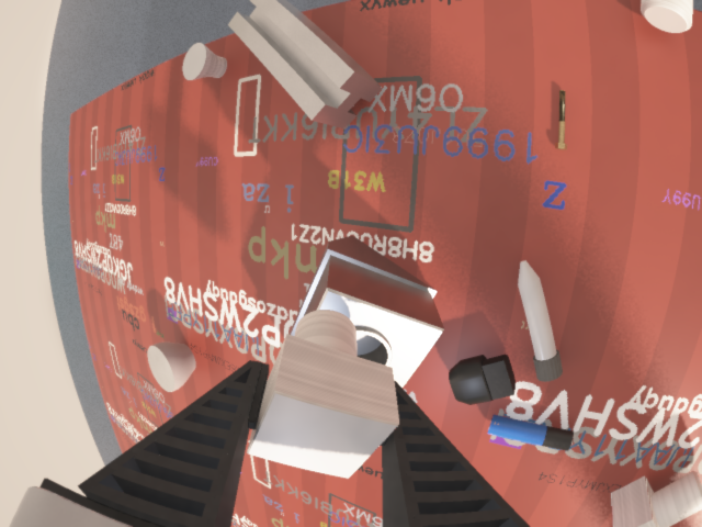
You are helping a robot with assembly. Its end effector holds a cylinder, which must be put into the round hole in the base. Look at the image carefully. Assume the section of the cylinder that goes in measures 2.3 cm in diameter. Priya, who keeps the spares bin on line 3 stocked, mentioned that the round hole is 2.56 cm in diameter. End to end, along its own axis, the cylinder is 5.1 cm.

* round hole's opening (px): (357, 357)
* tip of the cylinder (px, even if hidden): (326, 330)
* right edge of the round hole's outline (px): (388, 358)
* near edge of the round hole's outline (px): (358, 333)
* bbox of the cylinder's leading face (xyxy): [301, 310, 351, 349]
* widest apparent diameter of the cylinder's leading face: 50 px
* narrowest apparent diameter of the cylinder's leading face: 38 px
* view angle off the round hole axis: 42 degrees
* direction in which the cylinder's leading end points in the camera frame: [0.00, -0.47, 0.88]
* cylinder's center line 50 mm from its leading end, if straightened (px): (317, 439)
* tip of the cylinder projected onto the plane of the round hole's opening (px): (326, 326)

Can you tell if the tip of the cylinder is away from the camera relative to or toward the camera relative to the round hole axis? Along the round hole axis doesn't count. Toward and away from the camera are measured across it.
toward

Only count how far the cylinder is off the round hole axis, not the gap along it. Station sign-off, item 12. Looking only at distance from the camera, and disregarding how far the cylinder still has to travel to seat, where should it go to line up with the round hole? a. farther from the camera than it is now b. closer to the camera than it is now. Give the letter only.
a

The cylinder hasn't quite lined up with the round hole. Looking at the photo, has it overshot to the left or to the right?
It has overshot to the left.

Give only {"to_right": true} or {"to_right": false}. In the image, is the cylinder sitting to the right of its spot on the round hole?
{"to_right": false}
